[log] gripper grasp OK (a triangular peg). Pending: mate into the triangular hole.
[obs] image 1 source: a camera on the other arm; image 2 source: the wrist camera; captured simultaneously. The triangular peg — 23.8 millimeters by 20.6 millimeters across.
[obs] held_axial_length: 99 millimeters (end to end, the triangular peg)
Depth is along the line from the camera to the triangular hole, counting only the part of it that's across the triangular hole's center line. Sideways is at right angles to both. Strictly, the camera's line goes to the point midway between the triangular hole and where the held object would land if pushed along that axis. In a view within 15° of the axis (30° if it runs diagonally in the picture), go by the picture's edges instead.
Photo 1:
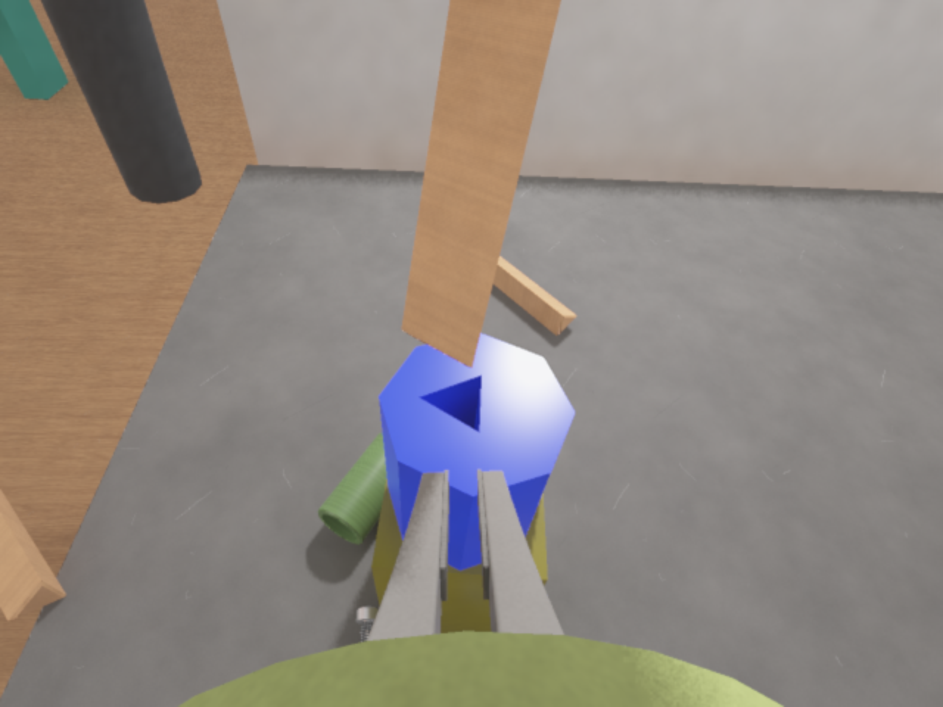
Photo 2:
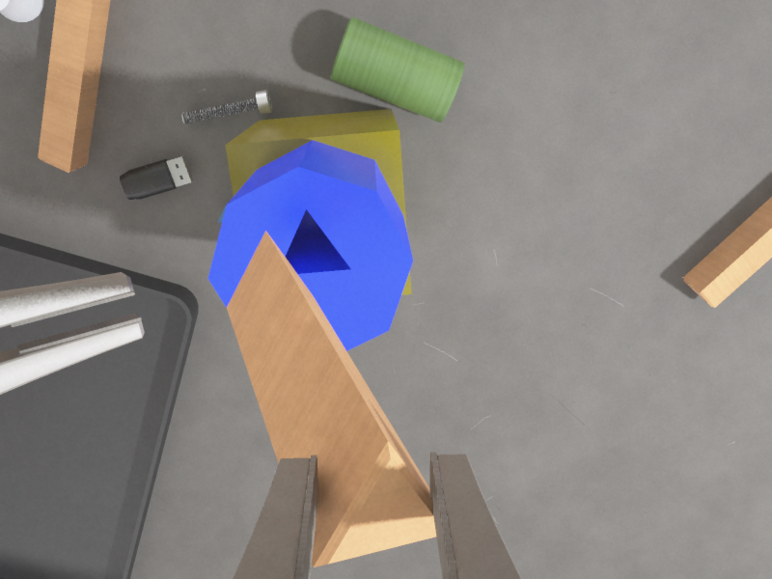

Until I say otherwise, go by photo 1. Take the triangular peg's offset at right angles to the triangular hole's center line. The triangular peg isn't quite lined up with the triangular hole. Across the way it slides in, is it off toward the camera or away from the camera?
toward

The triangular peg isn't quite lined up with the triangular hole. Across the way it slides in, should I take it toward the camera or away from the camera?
away
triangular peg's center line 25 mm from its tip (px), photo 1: [467, 258]
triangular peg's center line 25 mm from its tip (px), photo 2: [287, 315]
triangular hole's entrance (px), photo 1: [460, 400]
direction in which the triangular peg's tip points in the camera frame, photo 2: [-0.33, -0.39, 0.86]

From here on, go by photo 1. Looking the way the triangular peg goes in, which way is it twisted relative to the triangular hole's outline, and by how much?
Clockwise, 4°
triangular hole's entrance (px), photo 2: [311, 251]
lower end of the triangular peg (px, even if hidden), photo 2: [268, 276]
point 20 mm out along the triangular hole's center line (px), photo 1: [464, 362]
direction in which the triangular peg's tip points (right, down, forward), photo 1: [-0.20, 0.84, 0.51]
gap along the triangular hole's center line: 37.5 mm
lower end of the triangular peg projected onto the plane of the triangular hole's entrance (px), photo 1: [445, 420]
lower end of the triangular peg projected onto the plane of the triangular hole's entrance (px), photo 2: [283, 240]
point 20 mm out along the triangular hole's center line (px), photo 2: [306, 270]
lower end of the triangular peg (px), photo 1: [450, 343]

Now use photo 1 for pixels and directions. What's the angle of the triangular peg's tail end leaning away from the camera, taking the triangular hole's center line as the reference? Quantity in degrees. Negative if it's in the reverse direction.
17

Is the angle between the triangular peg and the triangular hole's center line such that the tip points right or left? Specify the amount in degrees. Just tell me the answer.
left, 6°

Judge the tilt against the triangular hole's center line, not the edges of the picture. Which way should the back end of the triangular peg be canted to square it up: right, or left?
It should be canted left.
